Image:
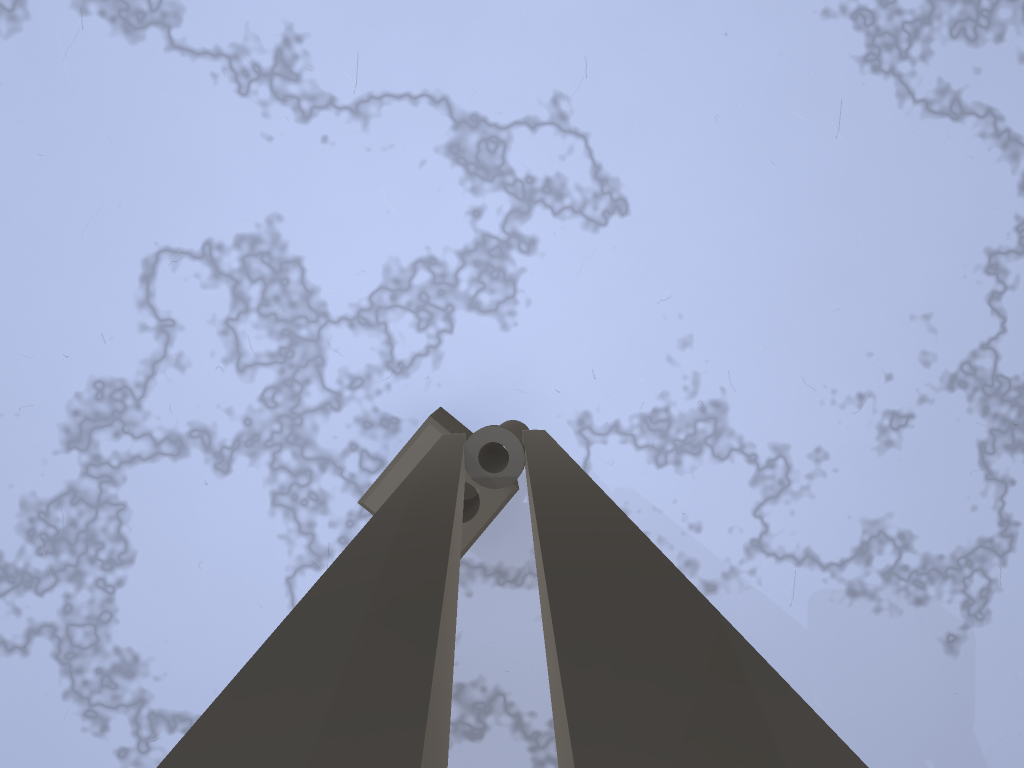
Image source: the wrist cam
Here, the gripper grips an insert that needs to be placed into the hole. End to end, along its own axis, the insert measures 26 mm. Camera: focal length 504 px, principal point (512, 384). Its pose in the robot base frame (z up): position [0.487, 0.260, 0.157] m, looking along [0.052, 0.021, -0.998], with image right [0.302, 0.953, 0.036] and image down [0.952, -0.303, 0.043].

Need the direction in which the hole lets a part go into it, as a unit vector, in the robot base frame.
[0.00, 0.00, -1.00]
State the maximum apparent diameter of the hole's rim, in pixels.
44 px
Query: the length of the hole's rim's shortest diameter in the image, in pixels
43 px
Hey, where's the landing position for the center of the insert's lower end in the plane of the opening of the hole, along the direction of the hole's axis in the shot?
(512, 436)
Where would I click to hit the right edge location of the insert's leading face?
(532, 439)
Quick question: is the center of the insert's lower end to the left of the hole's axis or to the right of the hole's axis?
Right
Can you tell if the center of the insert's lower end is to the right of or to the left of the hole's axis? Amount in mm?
Right, 15.3 mm
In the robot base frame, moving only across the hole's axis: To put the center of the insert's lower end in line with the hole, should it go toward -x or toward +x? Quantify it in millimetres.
+x, 12.9 mm
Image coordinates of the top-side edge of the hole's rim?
(458, 480)
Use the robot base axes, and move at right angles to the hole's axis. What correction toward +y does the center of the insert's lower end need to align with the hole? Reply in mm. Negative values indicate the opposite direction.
-20.2
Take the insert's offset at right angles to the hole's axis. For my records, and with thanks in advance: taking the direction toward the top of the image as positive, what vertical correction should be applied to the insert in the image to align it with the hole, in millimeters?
-18.4 mm
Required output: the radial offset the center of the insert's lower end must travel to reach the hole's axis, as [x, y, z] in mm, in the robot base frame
[12.9, -20.2, 0.0]
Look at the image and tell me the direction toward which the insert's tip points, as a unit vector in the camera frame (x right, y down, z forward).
[0.17, -0.05, 0.98]
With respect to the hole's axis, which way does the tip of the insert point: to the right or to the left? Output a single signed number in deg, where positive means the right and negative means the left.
12
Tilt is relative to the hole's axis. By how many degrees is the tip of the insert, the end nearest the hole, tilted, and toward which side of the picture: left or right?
12° to the right
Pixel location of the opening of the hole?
(458, 502)
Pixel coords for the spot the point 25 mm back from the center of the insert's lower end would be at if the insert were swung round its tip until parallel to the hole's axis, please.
(517, 455)
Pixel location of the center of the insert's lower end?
(513, 438)
